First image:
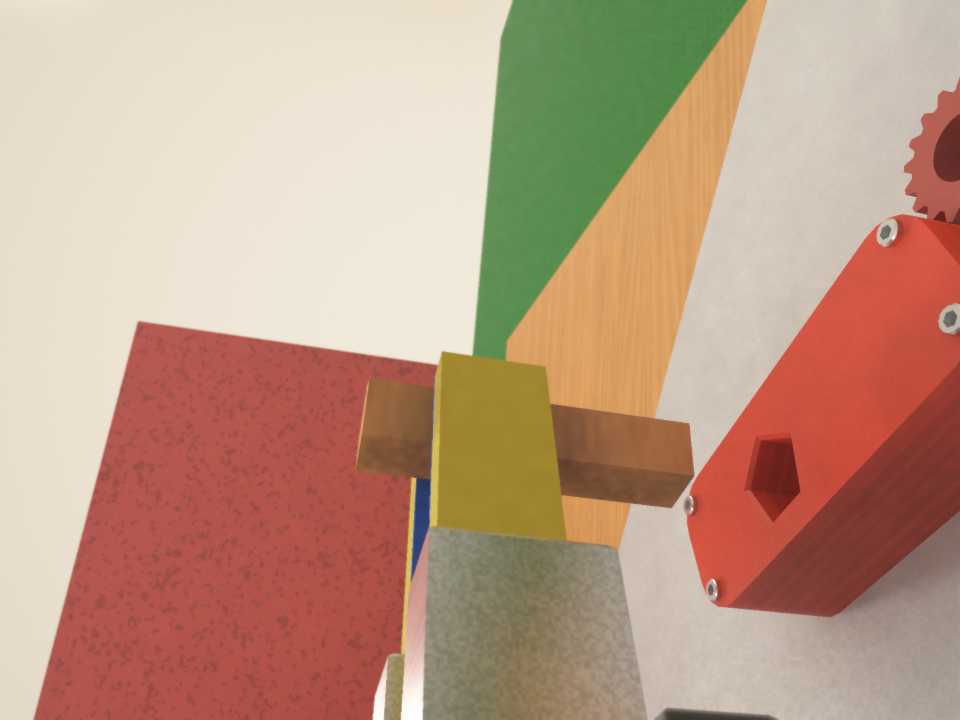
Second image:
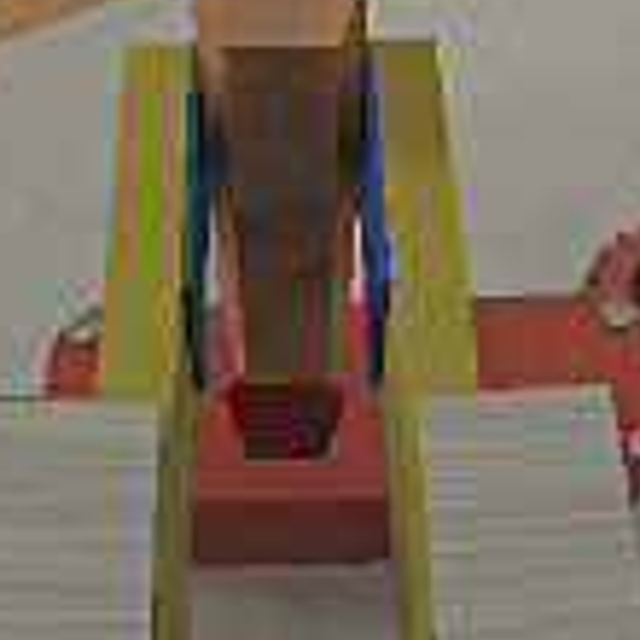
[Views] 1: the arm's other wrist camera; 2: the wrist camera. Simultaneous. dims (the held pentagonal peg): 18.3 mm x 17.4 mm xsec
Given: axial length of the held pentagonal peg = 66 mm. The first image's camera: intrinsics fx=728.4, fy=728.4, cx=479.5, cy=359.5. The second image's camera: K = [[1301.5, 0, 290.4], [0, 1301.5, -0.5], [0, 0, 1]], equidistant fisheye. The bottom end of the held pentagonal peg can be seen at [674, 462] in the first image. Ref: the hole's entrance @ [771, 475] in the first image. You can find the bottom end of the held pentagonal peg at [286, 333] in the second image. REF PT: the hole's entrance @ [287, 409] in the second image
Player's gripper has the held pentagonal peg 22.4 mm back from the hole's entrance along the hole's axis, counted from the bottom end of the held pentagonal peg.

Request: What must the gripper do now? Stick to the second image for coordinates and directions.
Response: It's lined up and straight, so slide it straight in.
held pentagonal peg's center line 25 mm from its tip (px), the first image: [561, 447]
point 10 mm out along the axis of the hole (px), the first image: [728, 469]
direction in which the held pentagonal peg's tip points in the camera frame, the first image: [0.97, 0.14, 0.17]
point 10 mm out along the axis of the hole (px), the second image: [286, 378]
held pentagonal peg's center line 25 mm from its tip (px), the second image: [284, 229]
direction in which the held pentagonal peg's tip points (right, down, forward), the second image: [0.01, 0.72, 0.70]
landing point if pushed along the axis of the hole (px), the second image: [288, 408]
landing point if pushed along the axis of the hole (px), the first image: [771, 474]
